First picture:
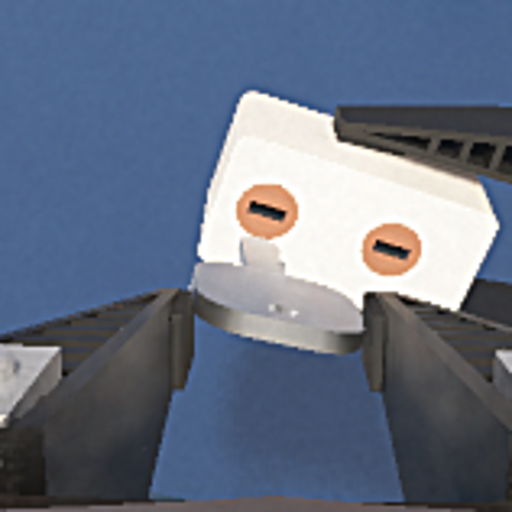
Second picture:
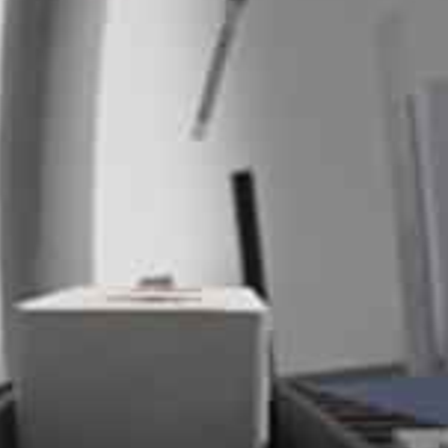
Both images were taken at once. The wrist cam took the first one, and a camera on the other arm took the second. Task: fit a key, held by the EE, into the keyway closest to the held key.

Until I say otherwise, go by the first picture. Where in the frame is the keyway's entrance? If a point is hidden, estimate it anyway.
(267, 211)
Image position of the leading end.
(258, 243)
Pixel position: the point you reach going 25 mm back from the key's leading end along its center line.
(268, 280)
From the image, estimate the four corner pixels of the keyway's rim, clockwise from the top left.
(251, 200), (287, 211), (283, 222), (246, 211)
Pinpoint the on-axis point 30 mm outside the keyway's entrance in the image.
(264, 280)
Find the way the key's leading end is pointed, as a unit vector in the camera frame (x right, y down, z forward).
[-0.11, -0.30, 0.95]
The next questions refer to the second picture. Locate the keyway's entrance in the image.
(163, 290)
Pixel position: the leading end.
(197, 139)
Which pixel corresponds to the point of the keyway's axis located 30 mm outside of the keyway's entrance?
(164, 118)
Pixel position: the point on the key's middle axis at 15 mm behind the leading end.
(219, 59)
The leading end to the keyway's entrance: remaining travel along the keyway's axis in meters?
0.0267 m
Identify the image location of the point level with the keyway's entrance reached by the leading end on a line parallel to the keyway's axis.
(196, 289)
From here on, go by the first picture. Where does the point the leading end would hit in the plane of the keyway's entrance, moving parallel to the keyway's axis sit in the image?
(261, 184)
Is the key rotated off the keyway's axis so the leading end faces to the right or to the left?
left
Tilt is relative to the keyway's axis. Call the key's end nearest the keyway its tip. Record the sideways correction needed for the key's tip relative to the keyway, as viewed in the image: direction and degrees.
Right, 5°
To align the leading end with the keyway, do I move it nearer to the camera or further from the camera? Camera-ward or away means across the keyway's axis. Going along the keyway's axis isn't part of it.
further
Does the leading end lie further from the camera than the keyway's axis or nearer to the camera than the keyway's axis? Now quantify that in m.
0.0062 m nearer
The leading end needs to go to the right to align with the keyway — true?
yes
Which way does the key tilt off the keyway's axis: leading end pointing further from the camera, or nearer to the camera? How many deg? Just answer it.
14 degrees further
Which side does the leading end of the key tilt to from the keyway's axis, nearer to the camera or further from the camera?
further
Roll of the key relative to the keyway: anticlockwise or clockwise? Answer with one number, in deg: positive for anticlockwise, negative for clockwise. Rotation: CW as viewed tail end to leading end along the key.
+4
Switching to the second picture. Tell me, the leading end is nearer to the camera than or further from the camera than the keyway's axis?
further
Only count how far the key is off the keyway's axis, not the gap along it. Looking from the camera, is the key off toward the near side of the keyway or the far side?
Far side
